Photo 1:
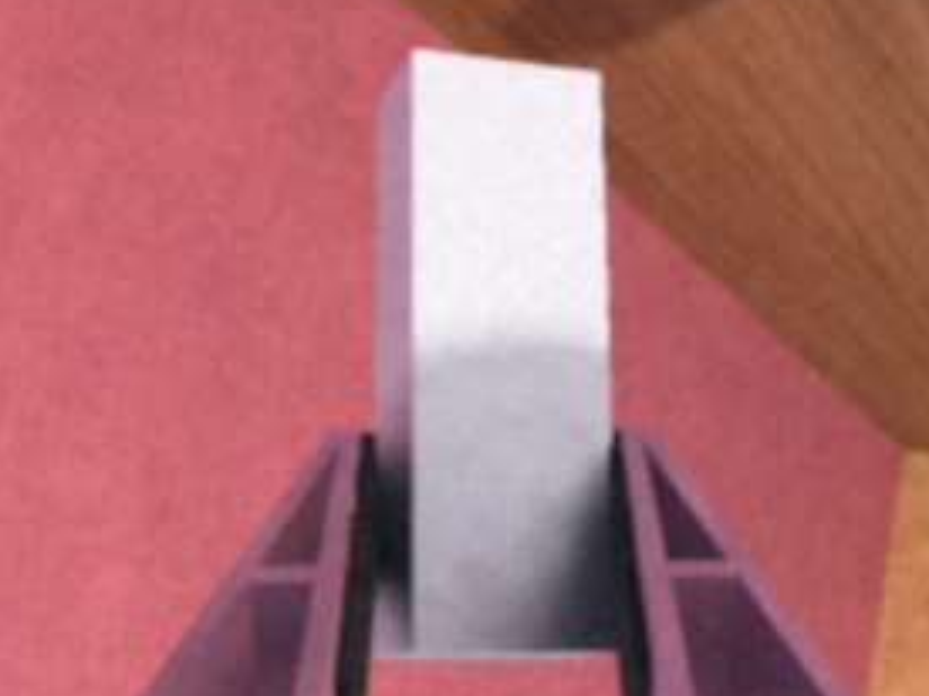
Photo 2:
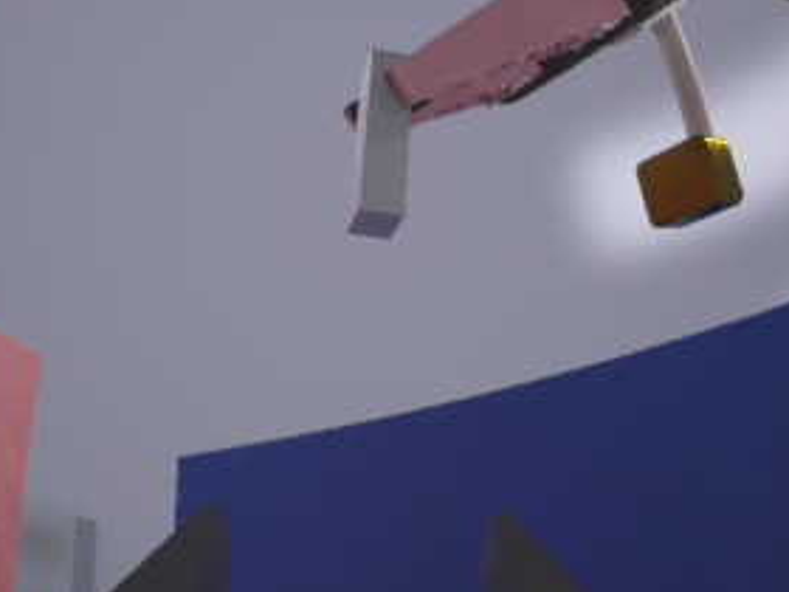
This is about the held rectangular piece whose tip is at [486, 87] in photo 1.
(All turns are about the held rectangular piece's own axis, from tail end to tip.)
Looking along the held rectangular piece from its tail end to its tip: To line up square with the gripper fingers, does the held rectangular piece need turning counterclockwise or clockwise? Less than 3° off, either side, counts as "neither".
Counterclockwise
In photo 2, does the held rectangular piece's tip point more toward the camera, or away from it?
Toward
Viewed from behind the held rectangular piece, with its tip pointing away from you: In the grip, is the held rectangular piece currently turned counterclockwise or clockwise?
Clockwise
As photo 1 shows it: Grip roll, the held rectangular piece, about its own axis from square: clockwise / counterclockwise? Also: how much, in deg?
19.0° clockwise
